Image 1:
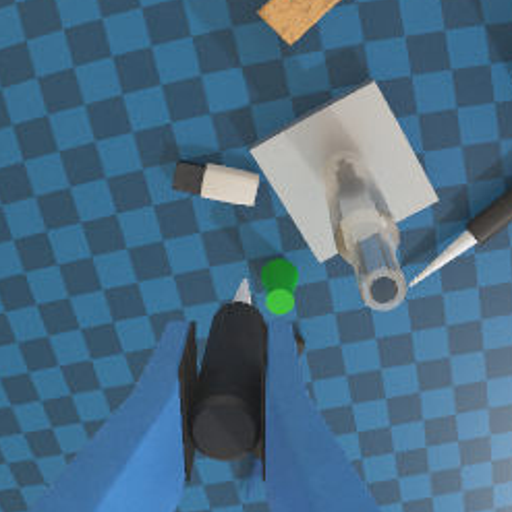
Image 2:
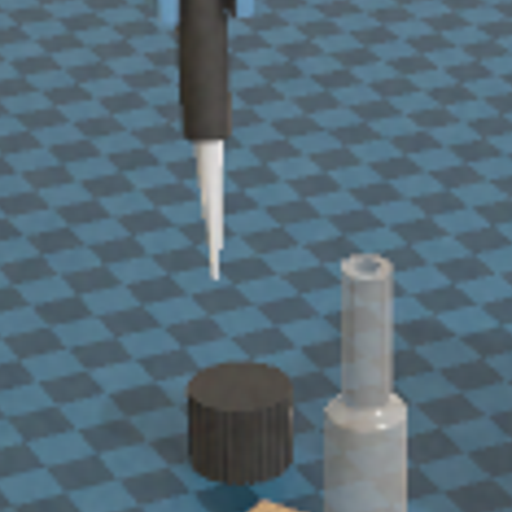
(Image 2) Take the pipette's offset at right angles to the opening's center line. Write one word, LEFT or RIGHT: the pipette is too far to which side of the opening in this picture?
LEFT
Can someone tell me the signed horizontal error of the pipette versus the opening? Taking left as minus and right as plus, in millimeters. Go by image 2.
-35.8 mm
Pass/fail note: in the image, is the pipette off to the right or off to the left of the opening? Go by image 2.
Off to the left
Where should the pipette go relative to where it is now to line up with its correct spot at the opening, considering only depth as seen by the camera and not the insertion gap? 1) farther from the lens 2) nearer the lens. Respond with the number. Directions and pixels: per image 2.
1
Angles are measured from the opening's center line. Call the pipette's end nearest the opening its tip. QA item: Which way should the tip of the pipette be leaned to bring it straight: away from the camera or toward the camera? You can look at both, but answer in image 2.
The tip should be leaned 7° away from the camera.
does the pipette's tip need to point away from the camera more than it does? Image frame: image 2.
yes
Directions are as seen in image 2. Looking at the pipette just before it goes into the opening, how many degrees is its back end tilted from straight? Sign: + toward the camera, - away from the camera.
-7°
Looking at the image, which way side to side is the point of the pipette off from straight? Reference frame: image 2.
Right
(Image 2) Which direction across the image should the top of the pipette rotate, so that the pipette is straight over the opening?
Right
